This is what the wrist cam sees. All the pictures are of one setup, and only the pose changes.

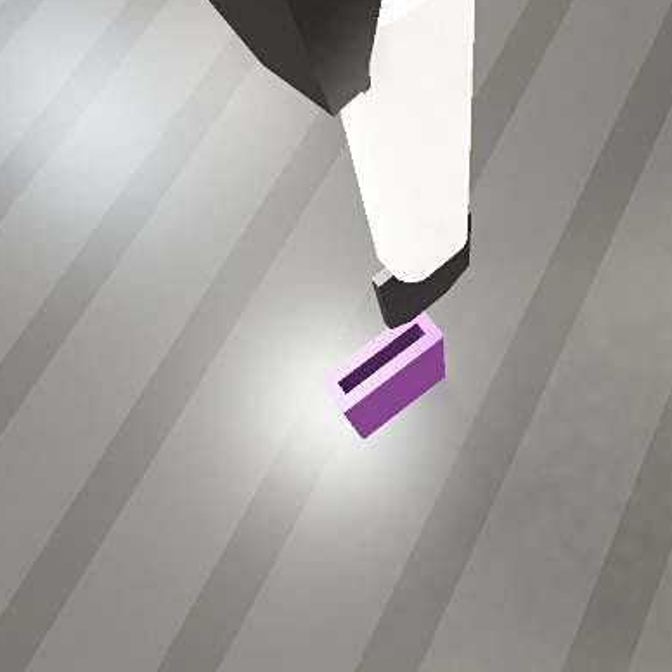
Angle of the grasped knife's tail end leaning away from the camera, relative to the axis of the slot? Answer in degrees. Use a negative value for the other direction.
0
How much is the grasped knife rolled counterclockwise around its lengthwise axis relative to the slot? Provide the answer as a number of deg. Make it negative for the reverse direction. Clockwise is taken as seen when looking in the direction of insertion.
+3
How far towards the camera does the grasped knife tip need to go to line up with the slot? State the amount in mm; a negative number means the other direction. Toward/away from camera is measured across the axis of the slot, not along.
+6.5
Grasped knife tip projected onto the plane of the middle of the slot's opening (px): (430, 322)

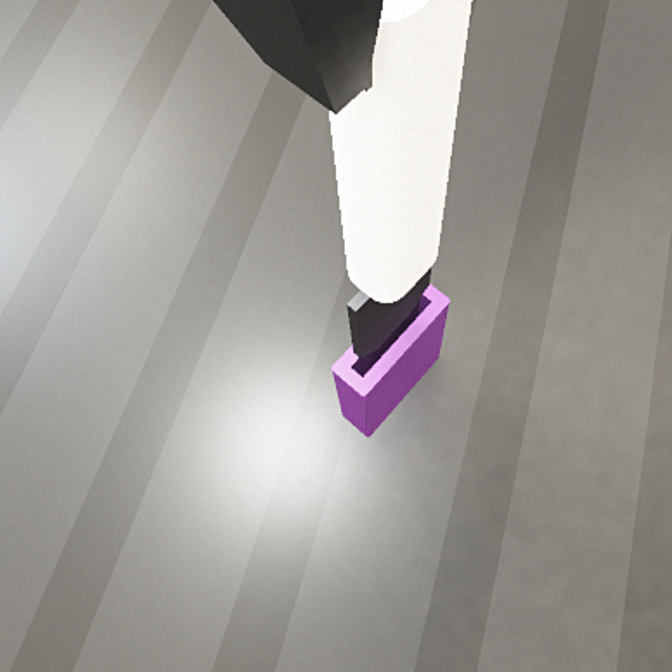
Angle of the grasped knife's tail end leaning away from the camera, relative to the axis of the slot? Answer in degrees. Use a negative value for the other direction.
0
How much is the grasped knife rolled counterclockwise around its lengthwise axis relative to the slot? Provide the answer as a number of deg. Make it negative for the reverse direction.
0
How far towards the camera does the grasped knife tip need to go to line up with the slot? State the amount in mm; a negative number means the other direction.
0.0
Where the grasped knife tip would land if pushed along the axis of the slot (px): (392, 333)
